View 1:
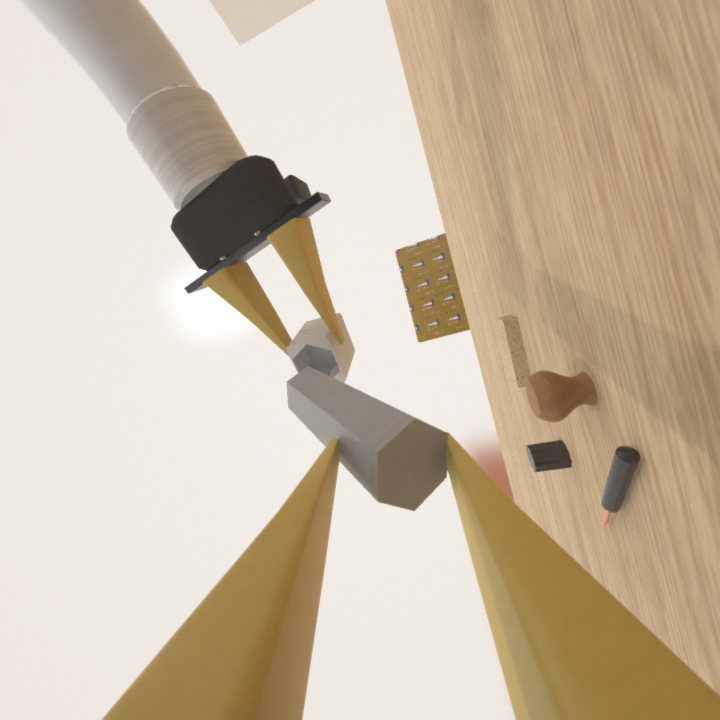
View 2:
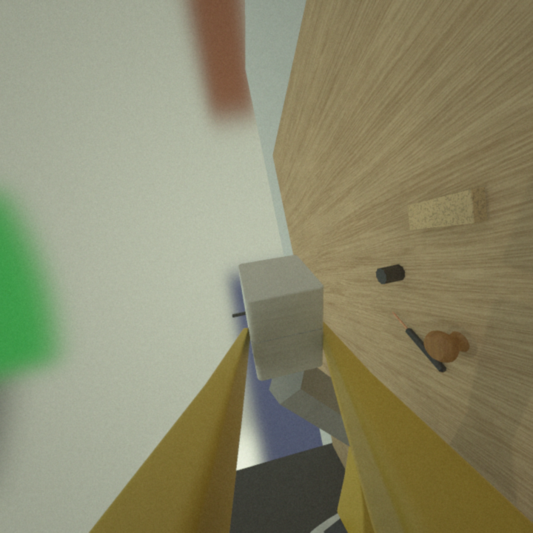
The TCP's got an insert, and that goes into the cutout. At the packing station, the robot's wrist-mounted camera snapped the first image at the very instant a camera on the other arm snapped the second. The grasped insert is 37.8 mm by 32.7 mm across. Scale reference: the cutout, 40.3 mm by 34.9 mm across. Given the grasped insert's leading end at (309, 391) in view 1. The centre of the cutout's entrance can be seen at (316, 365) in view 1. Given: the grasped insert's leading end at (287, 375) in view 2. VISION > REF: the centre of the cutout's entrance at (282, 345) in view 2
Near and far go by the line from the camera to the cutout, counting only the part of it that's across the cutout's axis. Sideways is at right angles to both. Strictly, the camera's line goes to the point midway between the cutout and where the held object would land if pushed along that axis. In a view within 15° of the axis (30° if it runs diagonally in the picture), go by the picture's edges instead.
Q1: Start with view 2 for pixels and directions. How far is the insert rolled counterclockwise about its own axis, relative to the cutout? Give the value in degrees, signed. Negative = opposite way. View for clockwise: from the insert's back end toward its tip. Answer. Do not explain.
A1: -21
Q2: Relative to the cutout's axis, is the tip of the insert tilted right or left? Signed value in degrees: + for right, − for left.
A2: -42
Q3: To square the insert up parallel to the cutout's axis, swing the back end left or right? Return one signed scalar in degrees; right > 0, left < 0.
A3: -42
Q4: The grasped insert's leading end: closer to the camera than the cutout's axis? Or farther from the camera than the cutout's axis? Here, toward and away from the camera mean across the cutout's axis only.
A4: Farther
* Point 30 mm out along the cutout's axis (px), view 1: (305, 387)
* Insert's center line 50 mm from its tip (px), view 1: (336, 410)
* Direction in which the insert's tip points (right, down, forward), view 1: [-0.47, -0.14, 0.87]
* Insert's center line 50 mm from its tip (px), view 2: (333, 406)
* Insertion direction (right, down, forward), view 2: [-0.10, -0.90, -0.43]
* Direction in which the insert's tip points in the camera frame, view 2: [-0.74, -0.61, -0.29]
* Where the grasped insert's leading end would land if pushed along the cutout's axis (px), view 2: (284, 341)
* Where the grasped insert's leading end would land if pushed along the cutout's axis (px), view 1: (320, 368)
